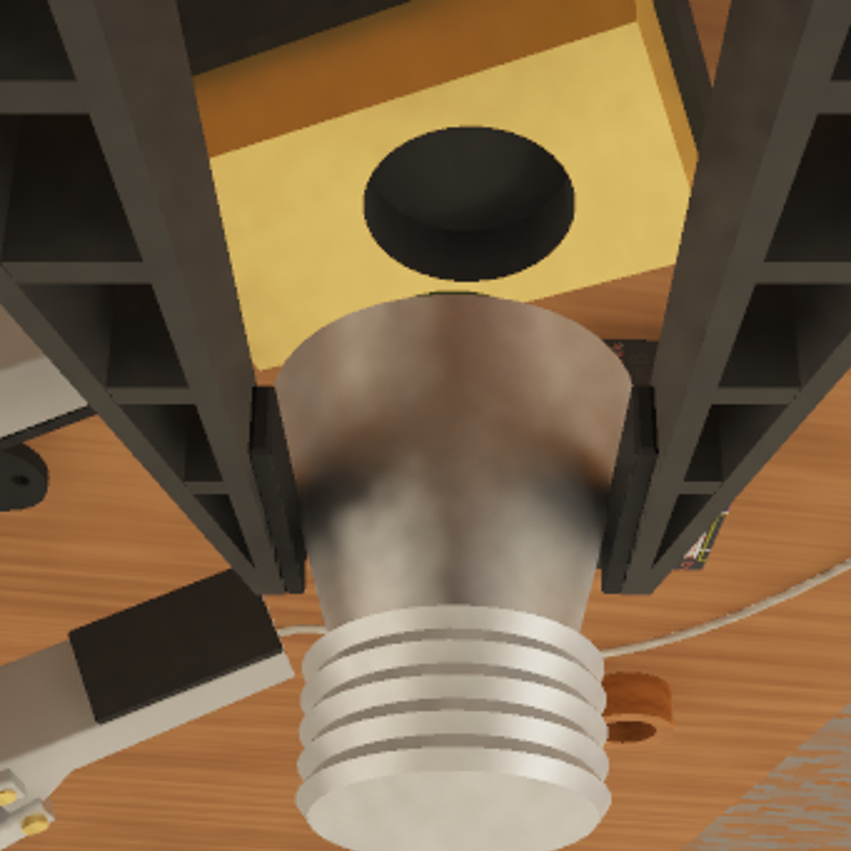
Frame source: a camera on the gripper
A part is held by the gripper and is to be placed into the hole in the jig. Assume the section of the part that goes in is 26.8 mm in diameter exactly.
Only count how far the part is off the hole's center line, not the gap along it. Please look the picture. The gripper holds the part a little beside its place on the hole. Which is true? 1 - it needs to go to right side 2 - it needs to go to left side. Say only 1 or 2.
1
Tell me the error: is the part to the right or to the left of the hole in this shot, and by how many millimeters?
To the left, 2.0 millimeters
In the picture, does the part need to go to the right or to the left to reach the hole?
It needs to go to the right.
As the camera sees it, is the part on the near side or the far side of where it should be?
the near side
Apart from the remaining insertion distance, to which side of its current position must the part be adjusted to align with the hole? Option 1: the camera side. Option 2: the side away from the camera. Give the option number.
2
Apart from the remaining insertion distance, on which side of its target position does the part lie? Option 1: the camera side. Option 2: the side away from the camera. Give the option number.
1
